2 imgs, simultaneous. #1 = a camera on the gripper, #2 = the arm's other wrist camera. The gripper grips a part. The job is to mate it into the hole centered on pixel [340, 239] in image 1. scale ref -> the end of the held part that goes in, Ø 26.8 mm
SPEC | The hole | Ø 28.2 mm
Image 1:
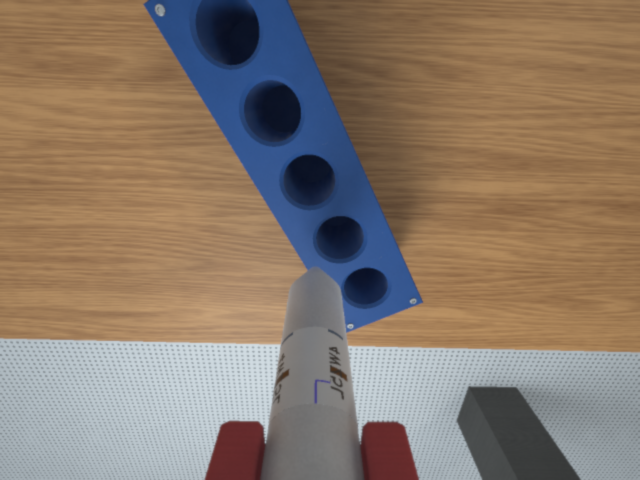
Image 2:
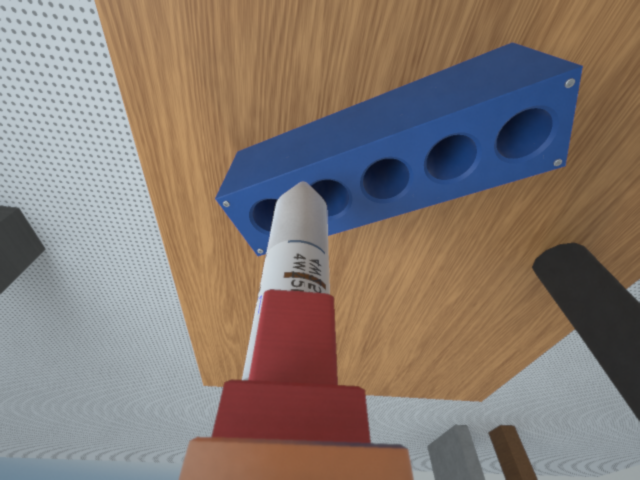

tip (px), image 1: [315, 271]
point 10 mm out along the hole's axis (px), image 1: [341, 247]
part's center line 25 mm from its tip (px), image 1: [315, 297]
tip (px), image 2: [303, 186]
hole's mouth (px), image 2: [327, 200]
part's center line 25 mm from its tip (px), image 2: [301, 212]
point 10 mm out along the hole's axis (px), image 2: [327, 209]
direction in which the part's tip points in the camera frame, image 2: [0.00, -0.66, 0.75]
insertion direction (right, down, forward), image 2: [0.00, -0.66, 0.75]
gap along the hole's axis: 9.6 mm
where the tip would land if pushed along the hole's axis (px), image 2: [304, 178]
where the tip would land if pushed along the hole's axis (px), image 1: [315, 263]

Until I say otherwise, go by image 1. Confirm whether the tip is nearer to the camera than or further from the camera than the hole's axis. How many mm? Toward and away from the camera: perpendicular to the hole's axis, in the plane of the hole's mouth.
14.7 mm further

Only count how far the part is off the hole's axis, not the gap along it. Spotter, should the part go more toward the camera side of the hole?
Yes

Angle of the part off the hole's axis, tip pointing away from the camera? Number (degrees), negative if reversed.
0

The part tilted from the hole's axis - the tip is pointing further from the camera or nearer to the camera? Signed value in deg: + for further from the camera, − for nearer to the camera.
0

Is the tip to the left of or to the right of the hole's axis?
left

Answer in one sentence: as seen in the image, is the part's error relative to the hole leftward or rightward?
Its error is leftward.

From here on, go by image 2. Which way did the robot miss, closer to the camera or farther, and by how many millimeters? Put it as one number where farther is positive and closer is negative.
-15.8 mm

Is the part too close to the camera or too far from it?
Too close

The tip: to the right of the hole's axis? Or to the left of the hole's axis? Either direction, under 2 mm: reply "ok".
left

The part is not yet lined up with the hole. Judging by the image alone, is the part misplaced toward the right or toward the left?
Toward the left
